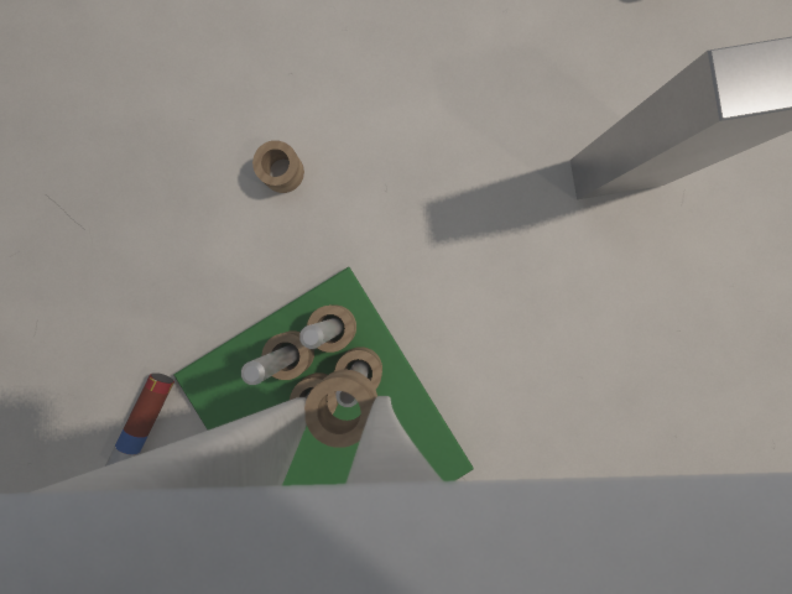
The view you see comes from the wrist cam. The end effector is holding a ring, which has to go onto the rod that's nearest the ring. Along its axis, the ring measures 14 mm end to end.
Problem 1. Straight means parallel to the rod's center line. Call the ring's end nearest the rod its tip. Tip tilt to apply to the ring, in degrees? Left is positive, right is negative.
+2.7°

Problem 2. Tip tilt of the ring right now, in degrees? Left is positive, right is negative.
-2.7°

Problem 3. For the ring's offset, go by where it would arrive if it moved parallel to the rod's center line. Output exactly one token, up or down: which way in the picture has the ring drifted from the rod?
down
